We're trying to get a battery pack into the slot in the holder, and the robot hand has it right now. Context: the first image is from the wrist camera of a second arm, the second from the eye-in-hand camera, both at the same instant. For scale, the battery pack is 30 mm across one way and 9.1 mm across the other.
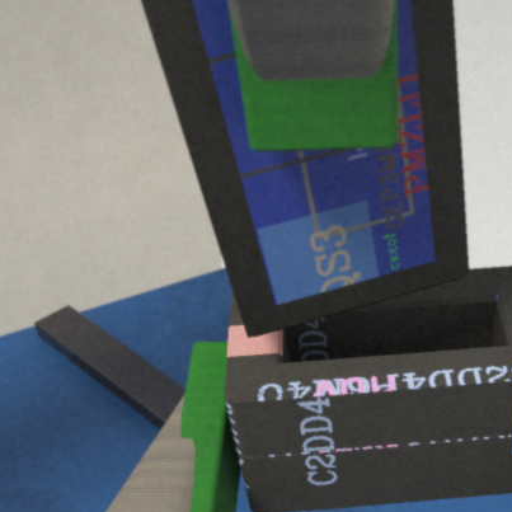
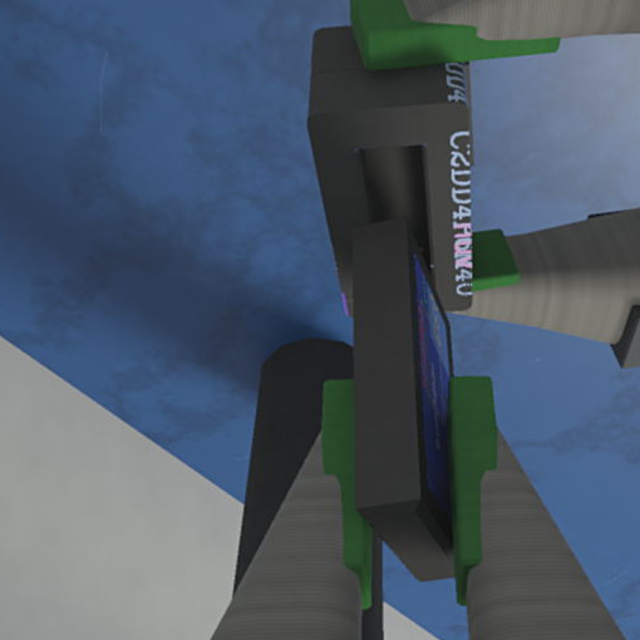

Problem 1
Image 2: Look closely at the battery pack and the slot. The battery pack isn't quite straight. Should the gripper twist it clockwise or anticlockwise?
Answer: clockwise

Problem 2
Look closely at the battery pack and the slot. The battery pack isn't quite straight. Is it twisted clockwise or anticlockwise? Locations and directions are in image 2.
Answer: anticlockwise

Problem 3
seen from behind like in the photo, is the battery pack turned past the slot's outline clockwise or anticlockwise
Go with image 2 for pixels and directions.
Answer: anticlockwise

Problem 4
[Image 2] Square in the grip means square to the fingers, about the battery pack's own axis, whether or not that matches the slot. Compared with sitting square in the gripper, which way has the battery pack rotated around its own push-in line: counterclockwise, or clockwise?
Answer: It has rotated counterclockwise, by 15 degrees.

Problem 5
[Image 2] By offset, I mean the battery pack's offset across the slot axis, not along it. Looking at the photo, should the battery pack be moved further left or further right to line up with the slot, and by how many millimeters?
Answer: Further left, 0.8 mm

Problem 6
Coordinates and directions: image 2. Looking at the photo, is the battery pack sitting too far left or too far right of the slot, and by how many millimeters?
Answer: Too far right, 0.8 mm

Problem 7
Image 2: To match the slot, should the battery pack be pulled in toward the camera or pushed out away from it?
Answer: Pulled in

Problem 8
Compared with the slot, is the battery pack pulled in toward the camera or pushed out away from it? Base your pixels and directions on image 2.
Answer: Pushed out

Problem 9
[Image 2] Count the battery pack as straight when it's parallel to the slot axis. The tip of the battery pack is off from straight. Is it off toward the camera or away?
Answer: toward

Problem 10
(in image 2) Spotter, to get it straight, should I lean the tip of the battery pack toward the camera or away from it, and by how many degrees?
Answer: Away from the camera, 5°

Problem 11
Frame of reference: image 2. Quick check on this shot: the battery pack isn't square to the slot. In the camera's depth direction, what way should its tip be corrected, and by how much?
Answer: Away from the camera, 5°
